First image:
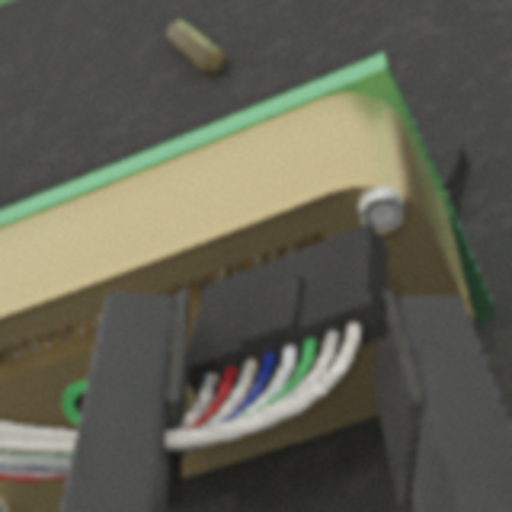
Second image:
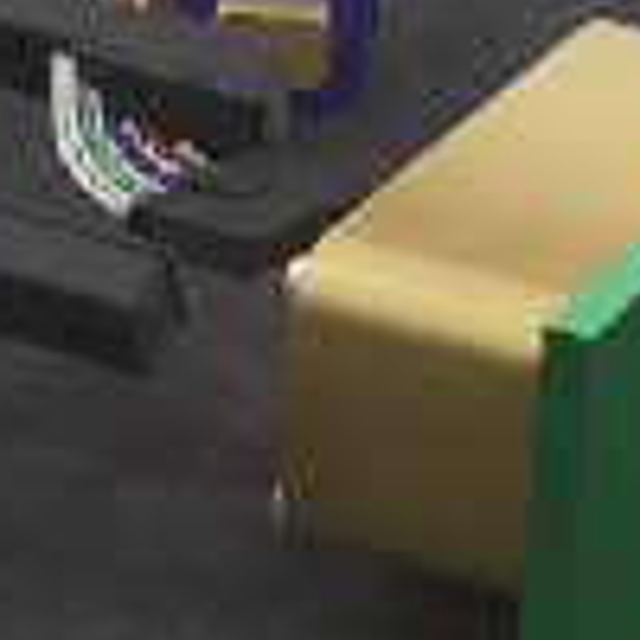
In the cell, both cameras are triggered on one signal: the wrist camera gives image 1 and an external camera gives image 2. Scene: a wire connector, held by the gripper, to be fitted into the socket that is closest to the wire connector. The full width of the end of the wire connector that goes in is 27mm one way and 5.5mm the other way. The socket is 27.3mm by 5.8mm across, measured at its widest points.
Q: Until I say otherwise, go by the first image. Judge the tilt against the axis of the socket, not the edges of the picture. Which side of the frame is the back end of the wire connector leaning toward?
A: Left

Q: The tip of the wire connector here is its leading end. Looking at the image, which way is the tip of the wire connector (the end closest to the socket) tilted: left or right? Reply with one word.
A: right

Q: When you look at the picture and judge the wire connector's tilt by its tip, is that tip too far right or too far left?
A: The tip is too far right.

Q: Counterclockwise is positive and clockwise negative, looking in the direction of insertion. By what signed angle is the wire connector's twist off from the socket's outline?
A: +4°

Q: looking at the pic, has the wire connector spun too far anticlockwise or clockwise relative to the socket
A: anticlockwise

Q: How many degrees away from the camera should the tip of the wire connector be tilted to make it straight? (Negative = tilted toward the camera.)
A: 5°

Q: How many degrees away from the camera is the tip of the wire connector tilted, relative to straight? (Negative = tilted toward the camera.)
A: -5°

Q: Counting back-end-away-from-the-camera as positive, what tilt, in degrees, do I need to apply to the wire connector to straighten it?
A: -5 degrees

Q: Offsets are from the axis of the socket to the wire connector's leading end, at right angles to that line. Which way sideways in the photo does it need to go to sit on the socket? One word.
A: left

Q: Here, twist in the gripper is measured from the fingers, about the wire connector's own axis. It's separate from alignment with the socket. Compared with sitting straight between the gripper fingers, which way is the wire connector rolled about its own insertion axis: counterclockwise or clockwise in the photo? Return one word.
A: counterclockwise

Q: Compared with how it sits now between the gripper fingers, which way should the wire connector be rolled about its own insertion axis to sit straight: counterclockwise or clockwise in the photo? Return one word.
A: clockwise

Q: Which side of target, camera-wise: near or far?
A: Near.

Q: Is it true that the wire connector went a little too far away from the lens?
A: No
